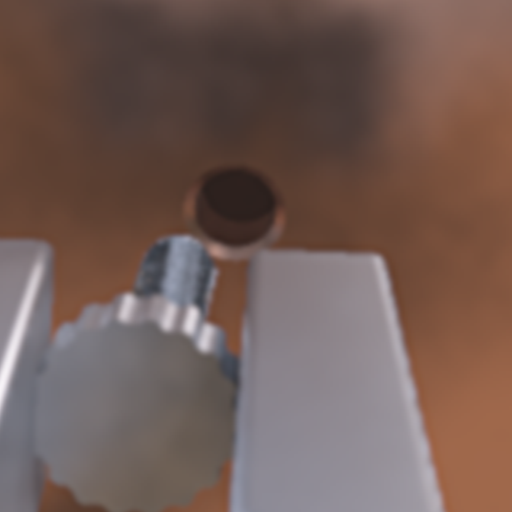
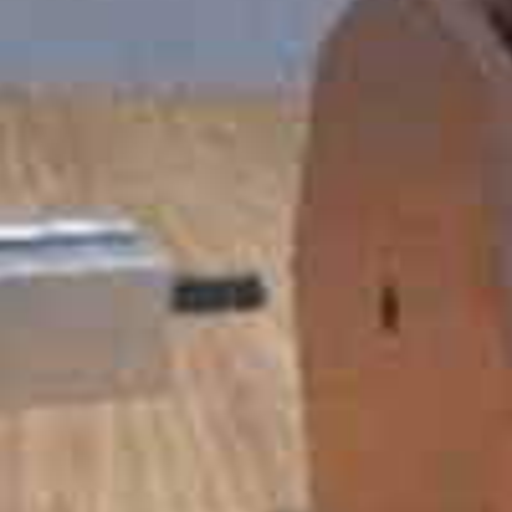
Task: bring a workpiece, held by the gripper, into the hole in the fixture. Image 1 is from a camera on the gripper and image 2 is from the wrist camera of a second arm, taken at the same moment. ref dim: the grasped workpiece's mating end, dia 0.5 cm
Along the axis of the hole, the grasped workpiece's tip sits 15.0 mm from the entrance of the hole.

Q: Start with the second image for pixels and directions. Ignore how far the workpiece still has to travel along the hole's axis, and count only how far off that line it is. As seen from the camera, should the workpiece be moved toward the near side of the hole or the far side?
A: near
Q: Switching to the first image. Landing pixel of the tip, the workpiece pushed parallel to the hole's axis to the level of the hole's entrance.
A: (203, 187)
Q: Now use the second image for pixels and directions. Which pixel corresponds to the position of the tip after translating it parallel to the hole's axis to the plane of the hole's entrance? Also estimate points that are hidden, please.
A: (382, 287)
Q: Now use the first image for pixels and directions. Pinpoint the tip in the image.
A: (178, 270)
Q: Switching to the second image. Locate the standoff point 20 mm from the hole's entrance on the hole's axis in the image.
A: (222, 312)
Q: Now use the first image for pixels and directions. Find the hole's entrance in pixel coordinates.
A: (234, 212)
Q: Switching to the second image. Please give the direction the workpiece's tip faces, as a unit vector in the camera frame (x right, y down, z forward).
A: [0.94, -0.02, 0.34]
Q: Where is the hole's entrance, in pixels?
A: (387, 306)
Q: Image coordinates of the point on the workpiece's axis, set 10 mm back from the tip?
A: (176, 295)
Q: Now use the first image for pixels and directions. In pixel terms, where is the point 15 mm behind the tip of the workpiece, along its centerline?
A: (148, 371)
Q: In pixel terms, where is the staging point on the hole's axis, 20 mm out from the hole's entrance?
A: (205, 329)
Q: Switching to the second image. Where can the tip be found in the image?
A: (260, 292)
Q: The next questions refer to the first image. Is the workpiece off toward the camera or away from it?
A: toward
